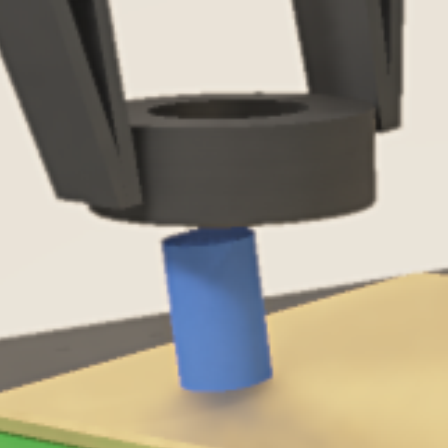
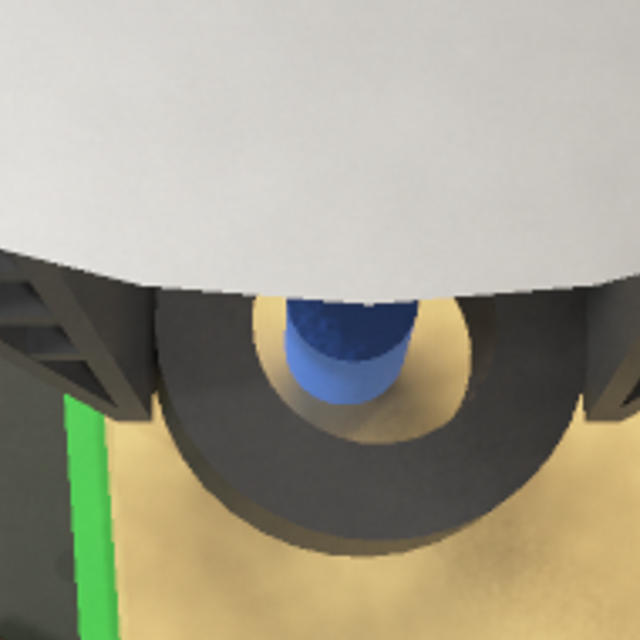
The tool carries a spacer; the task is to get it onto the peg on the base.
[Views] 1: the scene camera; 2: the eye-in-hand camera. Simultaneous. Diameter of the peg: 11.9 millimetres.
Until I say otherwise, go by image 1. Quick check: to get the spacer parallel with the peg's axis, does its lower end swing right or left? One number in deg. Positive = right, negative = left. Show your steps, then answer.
Lower end at (232, 205)
10 mm back along its center line: (228, 121)
If it were straight, that would be at (222, 122)
The difference has a component of 6.8 px right
At about 8.26 px/mm, that's 6.8 / 8.26 = 0.8 mm
Its rear end leans asin(0.8 / 10) = 5° that way, so its lower end points left
Final answer: 5

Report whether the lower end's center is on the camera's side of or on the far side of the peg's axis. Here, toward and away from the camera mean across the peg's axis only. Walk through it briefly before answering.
Image 1: lower end at (232, 205), peg at (207, 236)
Image 2: lower end at (357, 352), peg at (353, 296)
Let g be the gap along the axis, d the offset away from image 1's camera, and s the offset to the right in image 1
s ≈ 3.5 mm
In image 1 it looks 3.3 mm out along the axis: 0.98 g + 0.18 d = 3.3
In image 2 it looks -4.7 mm out along the axis: 0.27 g + 0.88 d - 0.4 s = -4.7
Solving: g = 4.3 mm, d = -5.1 mm
Final answer: camera's side

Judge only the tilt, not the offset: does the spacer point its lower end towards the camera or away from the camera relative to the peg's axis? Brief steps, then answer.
Lower end at (232, 205)
10 mm back along its center line: (228, 121)
If it were straight, that would be at (222, 122)
The difference has a component of 0.4 px away from the camera
At about 1.28 px/mm, that's 0.4 / 1.28 = 0.3 mm
Its rear end leans asin(0.3 / 10) = 2° that way, so its lower end points towards the camera
Final answer: towards
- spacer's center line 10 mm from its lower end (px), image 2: (373, 326)
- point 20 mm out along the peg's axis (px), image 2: (363, 229)
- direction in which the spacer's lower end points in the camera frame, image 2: [-0.12, 0.21, 0.97]
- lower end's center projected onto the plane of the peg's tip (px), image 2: (355, 364)
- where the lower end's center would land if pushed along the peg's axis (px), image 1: (237, 240)
